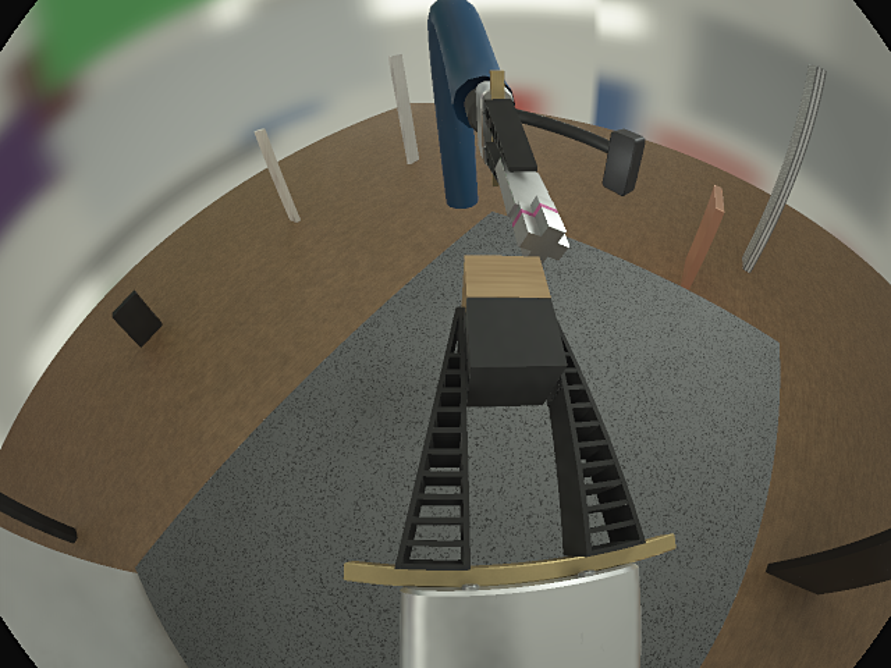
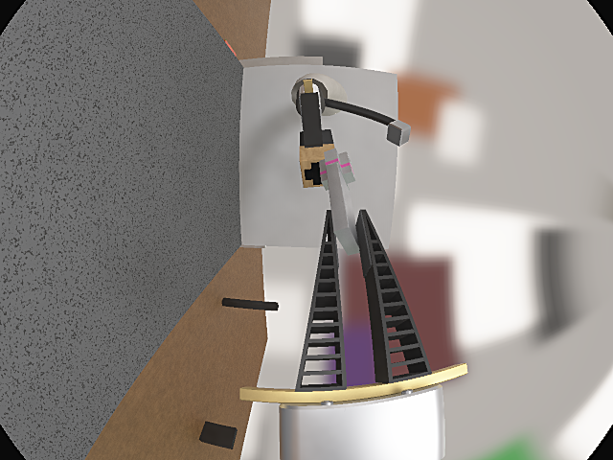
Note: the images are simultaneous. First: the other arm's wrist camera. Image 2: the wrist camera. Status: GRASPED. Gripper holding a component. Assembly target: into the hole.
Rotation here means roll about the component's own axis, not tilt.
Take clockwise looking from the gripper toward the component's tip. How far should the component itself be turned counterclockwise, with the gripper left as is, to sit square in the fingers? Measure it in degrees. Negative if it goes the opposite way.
-24.0
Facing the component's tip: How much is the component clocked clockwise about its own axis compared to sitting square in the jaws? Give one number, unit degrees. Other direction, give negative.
24.0
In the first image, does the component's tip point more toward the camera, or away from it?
Toward
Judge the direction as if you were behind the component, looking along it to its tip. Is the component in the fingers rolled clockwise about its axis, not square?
No
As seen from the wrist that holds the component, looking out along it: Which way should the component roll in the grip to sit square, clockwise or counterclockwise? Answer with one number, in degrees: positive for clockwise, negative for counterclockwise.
24.0
